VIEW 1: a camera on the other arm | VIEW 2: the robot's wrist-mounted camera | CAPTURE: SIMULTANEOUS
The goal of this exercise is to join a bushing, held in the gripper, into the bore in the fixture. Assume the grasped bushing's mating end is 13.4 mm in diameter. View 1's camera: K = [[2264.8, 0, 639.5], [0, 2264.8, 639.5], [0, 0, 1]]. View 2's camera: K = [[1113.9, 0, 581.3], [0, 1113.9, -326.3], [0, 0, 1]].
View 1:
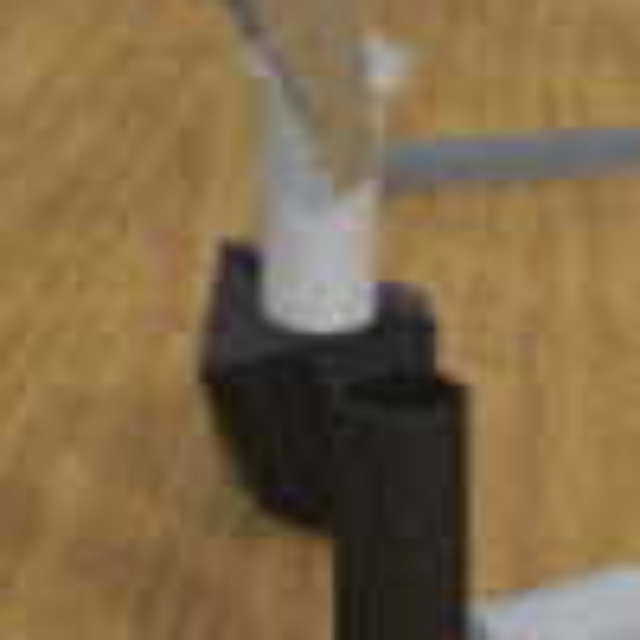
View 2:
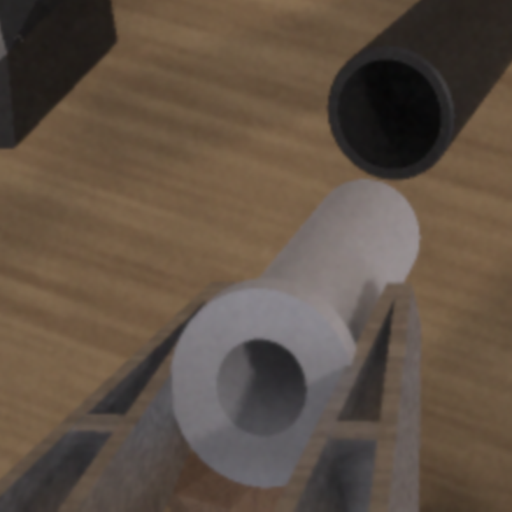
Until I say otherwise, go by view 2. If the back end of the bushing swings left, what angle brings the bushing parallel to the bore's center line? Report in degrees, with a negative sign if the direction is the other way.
4
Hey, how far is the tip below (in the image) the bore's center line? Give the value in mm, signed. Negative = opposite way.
10
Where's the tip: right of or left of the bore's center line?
Right
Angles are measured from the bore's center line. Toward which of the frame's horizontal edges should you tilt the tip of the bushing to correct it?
Toward the top edge
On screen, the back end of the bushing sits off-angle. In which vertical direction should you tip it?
Down
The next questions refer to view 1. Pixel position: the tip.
[317, 309]
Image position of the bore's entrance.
[400, 390]
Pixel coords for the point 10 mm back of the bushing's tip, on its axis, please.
[319, 230]
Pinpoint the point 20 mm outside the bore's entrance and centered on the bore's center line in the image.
[400, 234]
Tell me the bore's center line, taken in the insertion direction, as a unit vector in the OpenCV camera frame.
[-0.05, 0.89, 0.46]
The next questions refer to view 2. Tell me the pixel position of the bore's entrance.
[389, 114]
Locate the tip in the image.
[366, 235]
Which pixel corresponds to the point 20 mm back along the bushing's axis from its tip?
[306, 322]
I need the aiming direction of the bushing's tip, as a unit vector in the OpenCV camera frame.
[0.12, 0.05, 0.99]
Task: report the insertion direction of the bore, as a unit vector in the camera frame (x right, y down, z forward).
[0.19, 0.01, 0.98]
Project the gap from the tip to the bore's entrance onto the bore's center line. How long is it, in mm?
11 mm
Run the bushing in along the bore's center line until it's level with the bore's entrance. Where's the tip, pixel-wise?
[398, 193]
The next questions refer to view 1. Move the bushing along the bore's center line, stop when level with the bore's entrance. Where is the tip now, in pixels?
[319, 398]
